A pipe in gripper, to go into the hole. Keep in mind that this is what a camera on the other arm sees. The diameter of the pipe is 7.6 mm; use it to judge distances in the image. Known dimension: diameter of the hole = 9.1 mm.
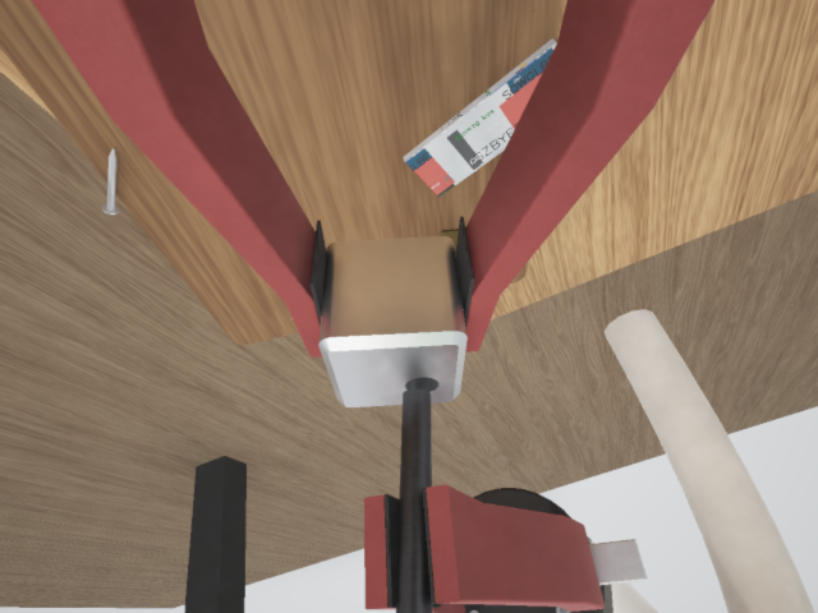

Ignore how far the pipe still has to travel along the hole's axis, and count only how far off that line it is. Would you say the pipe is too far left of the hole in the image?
Yes

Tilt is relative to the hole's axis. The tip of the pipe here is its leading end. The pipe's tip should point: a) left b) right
a

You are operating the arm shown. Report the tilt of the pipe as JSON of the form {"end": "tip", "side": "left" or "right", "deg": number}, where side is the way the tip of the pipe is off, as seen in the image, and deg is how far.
{"end": "tip", "side": "right", "deg": 4}
